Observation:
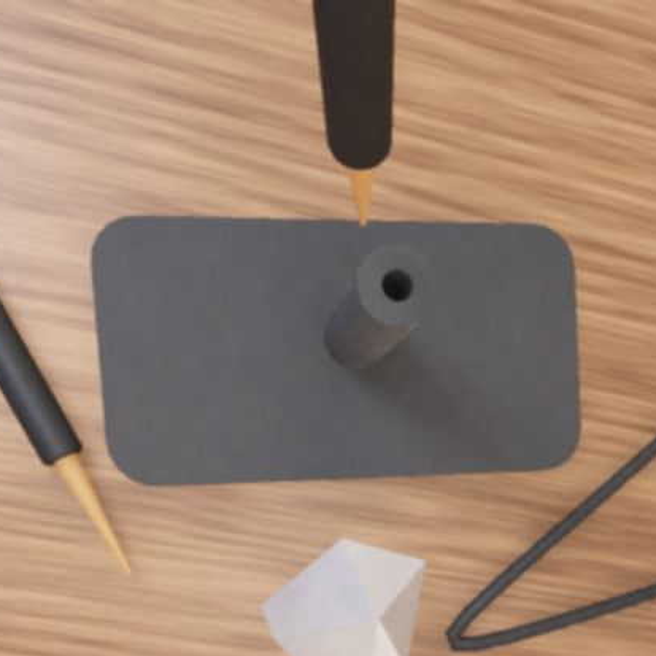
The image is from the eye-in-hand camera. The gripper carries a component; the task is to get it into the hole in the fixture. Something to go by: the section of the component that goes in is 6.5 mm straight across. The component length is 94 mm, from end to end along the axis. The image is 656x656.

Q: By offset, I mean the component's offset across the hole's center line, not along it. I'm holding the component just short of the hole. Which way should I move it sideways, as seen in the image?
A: Right.

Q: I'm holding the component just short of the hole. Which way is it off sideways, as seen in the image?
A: Left.

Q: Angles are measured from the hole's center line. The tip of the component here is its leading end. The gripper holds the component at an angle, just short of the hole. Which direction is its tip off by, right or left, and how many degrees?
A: Right, 9 degrees

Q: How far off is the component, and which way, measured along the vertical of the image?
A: 10.1 mm toward the top

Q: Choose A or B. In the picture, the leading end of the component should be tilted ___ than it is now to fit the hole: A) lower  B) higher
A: B

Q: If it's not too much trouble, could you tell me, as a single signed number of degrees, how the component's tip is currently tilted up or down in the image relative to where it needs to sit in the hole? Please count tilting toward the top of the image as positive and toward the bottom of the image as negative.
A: -7°
